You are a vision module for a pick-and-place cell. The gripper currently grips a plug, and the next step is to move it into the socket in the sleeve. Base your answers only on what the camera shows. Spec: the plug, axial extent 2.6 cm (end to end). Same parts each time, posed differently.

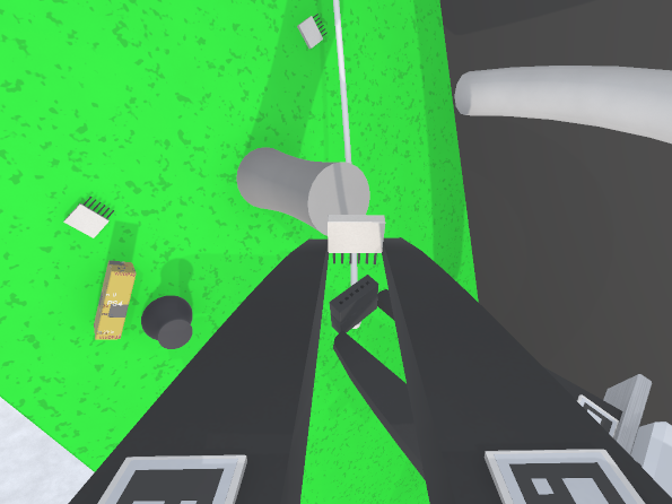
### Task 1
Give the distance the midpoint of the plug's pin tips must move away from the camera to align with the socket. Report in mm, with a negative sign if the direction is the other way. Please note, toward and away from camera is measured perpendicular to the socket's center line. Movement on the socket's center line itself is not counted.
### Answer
+4
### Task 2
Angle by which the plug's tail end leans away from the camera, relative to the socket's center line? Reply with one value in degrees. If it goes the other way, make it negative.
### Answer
+1
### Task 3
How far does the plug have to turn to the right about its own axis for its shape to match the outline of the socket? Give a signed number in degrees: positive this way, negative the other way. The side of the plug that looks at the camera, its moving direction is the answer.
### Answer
+41
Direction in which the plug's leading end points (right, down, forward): [-0.02, 0.72, 0.70]
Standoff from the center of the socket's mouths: 28 mm

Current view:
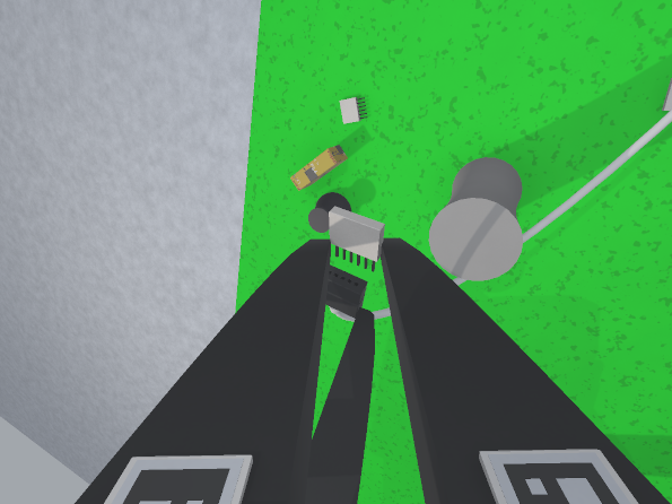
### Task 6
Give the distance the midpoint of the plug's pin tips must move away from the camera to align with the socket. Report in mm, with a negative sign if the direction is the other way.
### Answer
+4
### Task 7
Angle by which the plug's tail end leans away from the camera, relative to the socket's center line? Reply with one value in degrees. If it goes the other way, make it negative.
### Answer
+5
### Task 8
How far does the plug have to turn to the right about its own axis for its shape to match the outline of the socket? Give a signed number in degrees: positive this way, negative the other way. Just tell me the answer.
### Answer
+3
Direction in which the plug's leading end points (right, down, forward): [-0.02, 0.73, 0.68]
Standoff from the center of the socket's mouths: 16 mm

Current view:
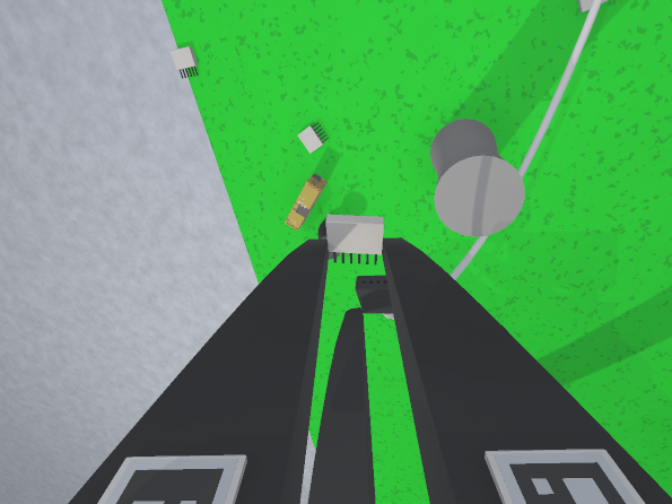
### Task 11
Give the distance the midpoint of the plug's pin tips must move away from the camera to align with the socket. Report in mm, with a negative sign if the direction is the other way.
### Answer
+5
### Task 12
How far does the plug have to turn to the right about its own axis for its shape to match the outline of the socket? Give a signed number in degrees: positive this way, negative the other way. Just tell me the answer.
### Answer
-2
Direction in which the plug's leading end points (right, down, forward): [0.01, 0.70, 0.71]
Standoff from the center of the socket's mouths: 24 mm

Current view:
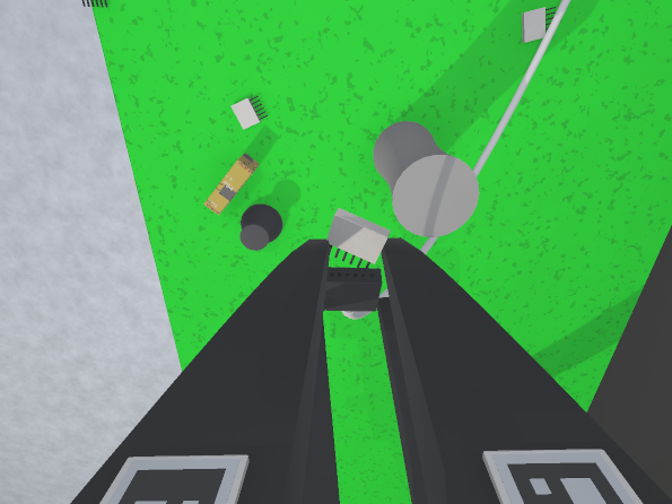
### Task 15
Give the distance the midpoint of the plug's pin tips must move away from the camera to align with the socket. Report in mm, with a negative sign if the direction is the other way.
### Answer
-4
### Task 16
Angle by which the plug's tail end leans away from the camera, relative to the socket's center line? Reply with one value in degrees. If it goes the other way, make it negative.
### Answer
-2
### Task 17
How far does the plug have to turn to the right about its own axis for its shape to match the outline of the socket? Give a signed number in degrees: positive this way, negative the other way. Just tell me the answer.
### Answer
+20
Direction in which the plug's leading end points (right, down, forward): [-0.25, 0.64, 0.73]
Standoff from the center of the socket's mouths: 4 mm

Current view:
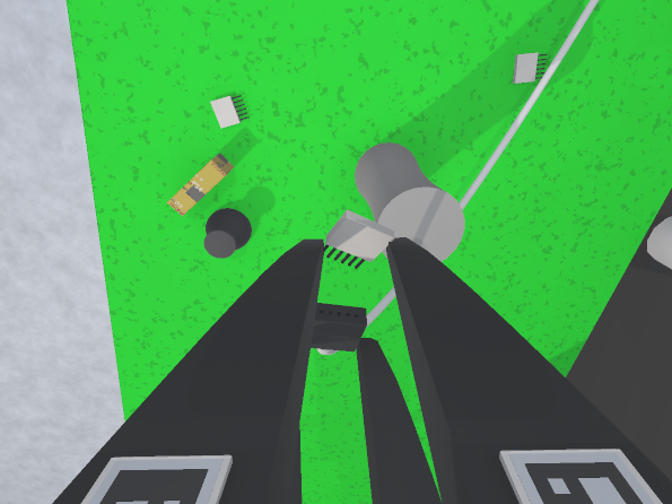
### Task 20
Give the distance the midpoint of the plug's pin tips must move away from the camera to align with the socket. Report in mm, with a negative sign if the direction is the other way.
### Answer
-22
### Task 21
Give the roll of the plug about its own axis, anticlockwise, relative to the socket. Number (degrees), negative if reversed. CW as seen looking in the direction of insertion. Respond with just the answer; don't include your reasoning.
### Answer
0
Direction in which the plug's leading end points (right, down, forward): [-0.52, 0.60, 0.61]
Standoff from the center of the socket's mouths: 5 mm

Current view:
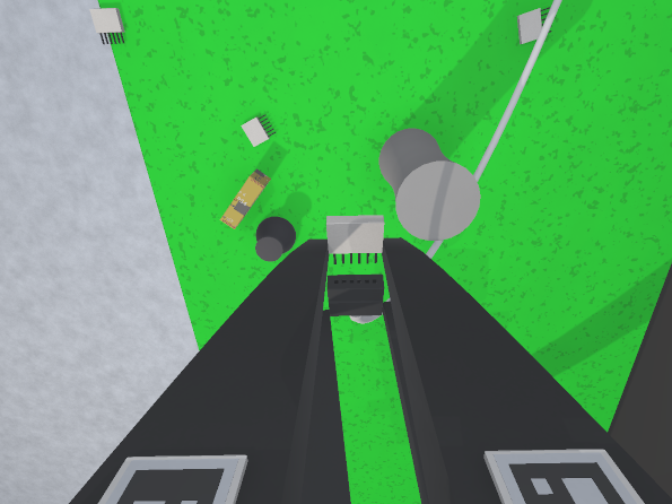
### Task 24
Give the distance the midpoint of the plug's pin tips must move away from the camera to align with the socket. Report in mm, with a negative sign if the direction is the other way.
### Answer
0
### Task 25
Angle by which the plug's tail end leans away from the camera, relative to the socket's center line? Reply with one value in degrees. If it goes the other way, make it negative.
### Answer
0
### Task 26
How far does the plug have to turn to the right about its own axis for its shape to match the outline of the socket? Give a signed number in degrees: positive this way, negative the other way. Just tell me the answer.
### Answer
0
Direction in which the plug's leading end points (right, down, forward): [0.01, 0.70, 0.71]
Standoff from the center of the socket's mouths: 13 mm

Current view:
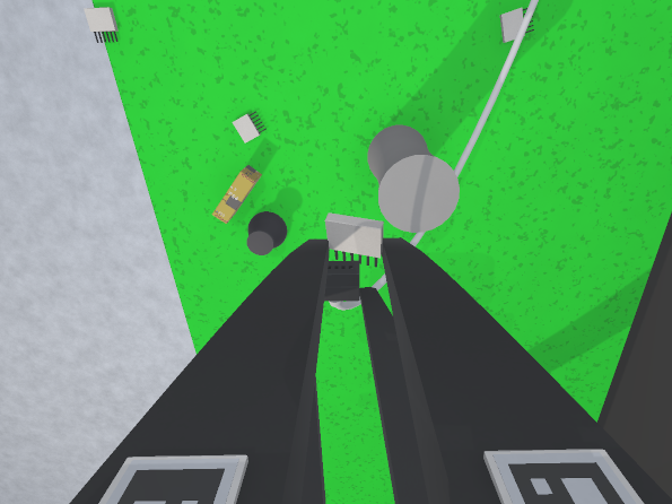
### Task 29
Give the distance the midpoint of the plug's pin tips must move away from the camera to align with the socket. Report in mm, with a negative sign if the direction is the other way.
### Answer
+10
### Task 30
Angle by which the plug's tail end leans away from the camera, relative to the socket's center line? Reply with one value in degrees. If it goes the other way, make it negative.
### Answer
-2
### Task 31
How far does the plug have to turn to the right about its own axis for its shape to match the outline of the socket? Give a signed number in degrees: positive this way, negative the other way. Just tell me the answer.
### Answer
+16
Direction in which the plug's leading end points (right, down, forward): [0.04, 0.67, 0.74]
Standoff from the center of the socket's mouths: 15 mm

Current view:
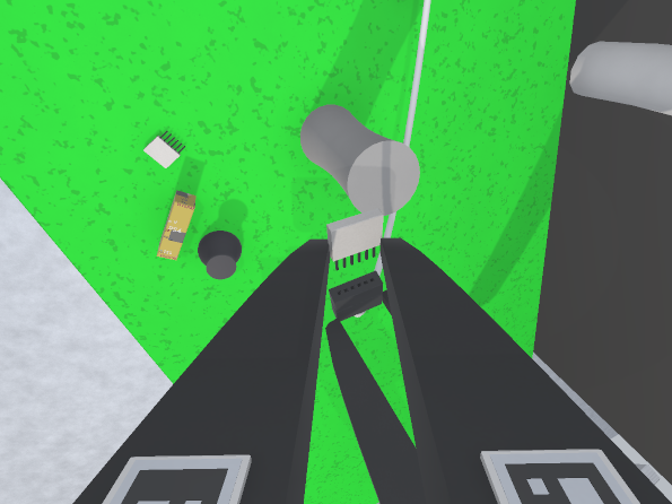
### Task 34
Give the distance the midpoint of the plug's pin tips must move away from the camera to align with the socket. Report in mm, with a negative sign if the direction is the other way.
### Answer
+2
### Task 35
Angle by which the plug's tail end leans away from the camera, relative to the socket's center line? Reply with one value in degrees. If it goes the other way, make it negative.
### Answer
+8
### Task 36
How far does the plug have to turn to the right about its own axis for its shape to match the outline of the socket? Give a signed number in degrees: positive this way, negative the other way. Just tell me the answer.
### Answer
-1
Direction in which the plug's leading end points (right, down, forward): [0.01, 0.70, 0.71]
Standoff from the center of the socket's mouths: 24 mm
